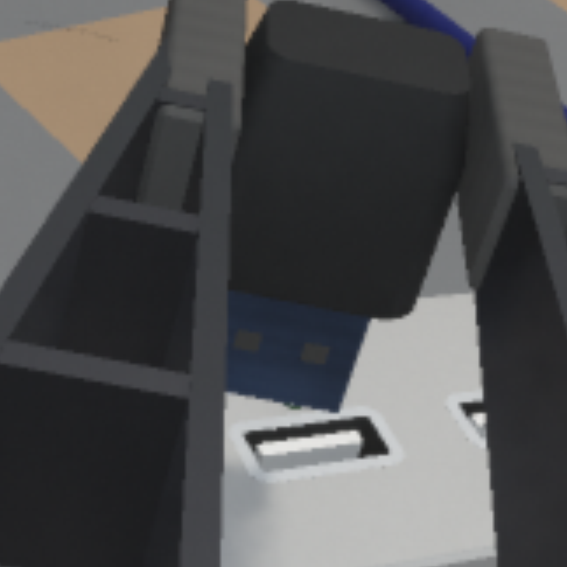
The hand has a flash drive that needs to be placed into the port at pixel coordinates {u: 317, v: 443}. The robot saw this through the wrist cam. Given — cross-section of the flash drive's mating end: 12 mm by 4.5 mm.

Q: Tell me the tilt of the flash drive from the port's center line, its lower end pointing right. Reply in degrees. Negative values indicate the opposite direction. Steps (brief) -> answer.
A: Lower end at (264, 383)
30 mm back along its center line: (362, 64)
If it were straight, that would be at (360, 64)
The difference has a component of 2.1 px right
At about 14.33 px/mm, that's 2.1 / 14.33 = 0.1 mm
Its rear end leans asin(0.1 / 30) = 0° that way
Answer: 0

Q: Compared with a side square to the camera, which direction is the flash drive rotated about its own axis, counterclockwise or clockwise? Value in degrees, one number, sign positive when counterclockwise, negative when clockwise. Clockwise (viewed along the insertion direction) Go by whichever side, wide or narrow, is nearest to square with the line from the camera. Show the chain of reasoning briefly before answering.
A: Across its lower end, its midline runs from (190, 369) to (338, 397)
Square to the camera, that would run from (192, 360) to (337, 405)
So it's rolled about 10° counterclockwise
Answer: 10

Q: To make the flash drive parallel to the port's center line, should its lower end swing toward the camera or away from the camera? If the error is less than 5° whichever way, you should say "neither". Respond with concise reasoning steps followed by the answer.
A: Lower end at (264, 383)
30 mm back along its center line: (362, 64)
If it were straight, that would be at (360, 64)
The difference has a component of 0.6 px away from the camera
At about 6.92 px/mm, that's 0.6 / 6.92 = 0.1 mm
Its rear end leans asin(0.1 / 30) = 0° that way
Answer: neither

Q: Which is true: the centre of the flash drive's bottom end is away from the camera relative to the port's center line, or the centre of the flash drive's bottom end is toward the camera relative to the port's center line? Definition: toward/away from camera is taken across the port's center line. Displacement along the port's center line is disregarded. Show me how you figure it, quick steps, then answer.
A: Lower end at (264, 383), port at (317, 443)
Gap along the axis ≈ 8.9 mm
Pushed straight in, it lands at (240, 463)
Its miss has a component of 42.7 px toward the camera
Scale that way ≈ 8.14 px/mm
Offset = 42.7 / 8.14 = 5.2 mm
Answer: toward

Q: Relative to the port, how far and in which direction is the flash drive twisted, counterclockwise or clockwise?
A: It's twisted 24° clockwise.

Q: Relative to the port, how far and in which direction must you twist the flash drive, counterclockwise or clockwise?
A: Twist it 24° counterclockwise.
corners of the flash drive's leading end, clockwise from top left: (192, 350), (337, 378), (338, 416), (189, 387)
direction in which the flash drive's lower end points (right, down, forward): [-0.23, 0.81, 0.53]
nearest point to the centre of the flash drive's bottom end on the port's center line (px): (343, 364)
